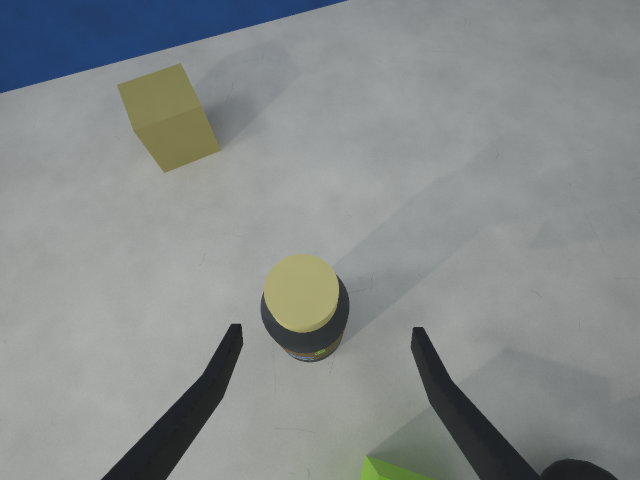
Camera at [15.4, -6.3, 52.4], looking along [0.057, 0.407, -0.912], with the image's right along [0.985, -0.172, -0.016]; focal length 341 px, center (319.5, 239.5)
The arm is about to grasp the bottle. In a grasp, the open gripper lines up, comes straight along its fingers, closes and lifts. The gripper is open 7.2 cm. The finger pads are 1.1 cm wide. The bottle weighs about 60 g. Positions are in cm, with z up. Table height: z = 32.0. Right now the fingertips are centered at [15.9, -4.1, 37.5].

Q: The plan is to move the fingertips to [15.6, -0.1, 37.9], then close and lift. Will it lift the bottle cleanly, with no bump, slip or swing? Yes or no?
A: Yes
